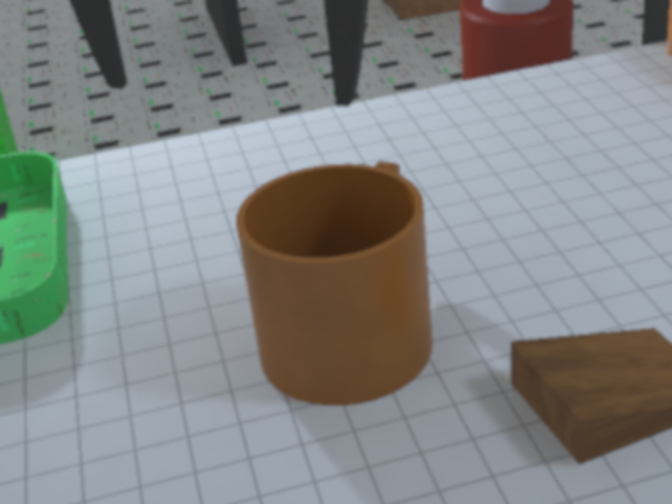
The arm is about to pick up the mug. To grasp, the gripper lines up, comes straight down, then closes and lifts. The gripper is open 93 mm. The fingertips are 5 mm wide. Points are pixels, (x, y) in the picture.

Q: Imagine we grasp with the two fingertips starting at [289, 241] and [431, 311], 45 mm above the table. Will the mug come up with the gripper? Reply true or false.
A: false
